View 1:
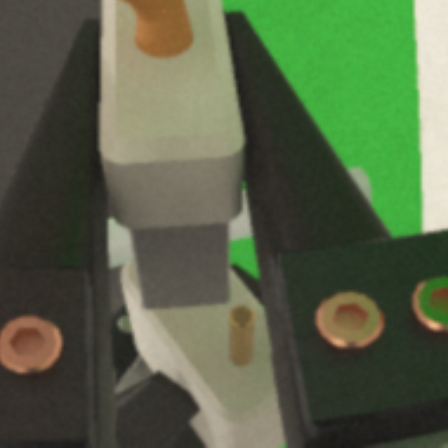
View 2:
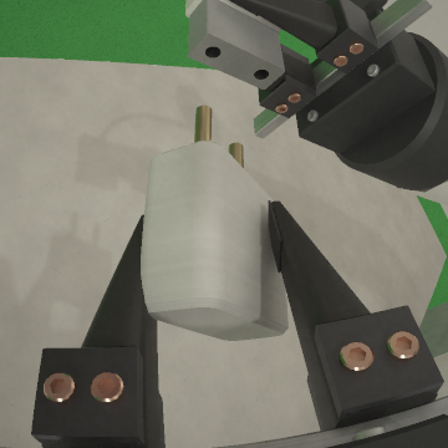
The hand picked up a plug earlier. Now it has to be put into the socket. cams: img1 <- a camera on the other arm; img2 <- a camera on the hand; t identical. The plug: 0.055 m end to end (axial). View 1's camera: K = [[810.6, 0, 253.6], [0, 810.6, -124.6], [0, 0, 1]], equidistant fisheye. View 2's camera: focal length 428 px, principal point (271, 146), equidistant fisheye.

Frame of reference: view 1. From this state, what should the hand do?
Tilt the plug's rear end 4° towards the camera, pivoting on its tip. Twist it 28° counterclockwise, as seen from its rear end. Shift the plug 4.2 mm left and 4.8 mm towards the camera. Then push it straight in.
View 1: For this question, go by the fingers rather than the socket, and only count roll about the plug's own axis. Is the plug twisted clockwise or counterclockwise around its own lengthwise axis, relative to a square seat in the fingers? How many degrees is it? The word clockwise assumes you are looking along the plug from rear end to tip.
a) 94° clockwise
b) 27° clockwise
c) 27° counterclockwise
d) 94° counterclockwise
c
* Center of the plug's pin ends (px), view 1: (209, 274)
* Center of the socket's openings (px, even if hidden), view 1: (178, 215)
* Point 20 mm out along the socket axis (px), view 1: (184, 286)
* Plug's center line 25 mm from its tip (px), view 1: (212, 333)
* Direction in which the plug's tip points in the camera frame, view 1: [0.02, -0.83, -0.55]
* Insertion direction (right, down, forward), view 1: [0.02, -0.87, -0.50]
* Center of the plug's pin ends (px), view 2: (220, 128)
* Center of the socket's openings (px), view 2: (238, 63)
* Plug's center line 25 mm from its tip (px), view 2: (220, 207)
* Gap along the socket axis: 24.3 mm
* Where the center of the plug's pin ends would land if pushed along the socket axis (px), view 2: (218, 66)
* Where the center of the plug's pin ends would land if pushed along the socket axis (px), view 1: (205, 188)
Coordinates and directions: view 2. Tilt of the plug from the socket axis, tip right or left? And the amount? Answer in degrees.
3° right
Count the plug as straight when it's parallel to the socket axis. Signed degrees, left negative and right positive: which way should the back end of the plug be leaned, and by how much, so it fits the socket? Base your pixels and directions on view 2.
+3°
